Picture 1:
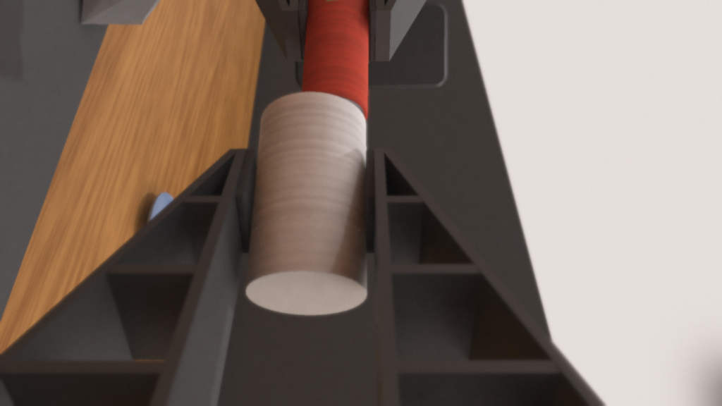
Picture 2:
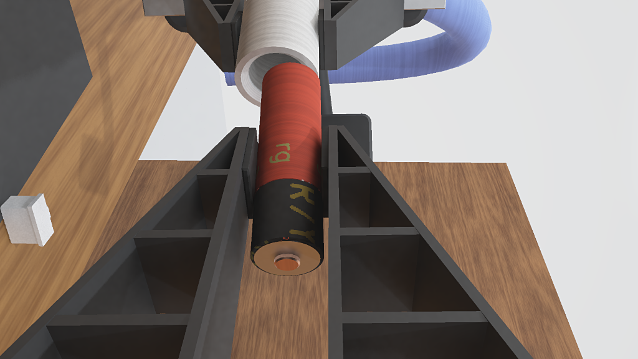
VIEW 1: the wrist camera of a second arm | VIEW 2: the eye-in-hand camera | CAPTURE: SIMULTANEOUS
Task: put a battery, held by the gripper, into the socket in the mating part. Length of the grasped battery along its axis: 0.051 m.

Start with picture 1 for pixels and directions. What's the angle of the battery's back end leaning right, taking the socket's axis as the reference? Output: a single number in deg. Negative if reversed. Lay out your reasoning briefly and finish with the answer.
Tip at (333, 115)
30 mm back along its center line: (338, 11)
If it were straight, that would be at (336, 11)
The difference has a component of 1.8 px right
At about 4.28 px/mm, that's 1.8 / 4.28 = 0.4 mm
Its back end leans asin(0.4 / 30) = 1° that way, so its tip points left
=> +1

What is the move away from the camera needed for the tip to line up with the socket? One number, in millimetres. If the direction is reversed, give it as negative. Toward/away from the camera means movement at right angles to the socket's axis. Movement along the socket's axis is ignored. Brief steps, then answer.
Tip at (333, 115), socket at (313, 124)
Gap along the axis ≈ 4.2 mm
Pushed straight in, it lands at (333, 131)
Its miss has a component of 6.0 px farther from the camera
Scale that way ≈ 2.81 px/mm
Offset = 6.0 / 2.81 = 2.1 mm
=> -2.1

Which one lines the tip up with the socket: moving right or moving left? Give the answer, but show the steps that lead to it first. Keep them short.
Tip at (333, 115), socket at (313, 124)
Gap along the axis ≈ 4.2 mm
Pushed straight in, it lands at (333, 131)
Its miss has a component of 20.1 px right
Scale that way ≈ 4.83 px/mm
Offset = 20.1 / 4.83 = 4.2 mm
=> left
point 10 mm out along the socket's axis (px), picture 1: (315, 86)
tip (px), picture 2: (291, 83)
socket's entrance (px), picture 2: (276, 80)
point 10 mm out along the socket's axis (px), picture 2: (274, 107)
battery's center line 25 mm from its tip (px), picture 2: (289, 160)
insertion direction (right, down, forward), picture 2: [0.00, -0.78, 0.63]
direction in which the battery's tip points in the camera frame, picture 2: [-0.01, -0.78, 0.63]
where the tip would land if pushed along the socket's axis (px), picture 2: (291, 72)

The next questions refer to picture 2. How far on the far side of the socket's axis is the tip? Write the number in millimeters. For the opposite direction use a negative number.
-2.9

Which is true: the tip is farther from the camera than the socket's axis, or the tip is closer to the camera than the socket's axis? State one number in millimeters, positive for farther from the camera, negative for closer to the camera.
-2.9
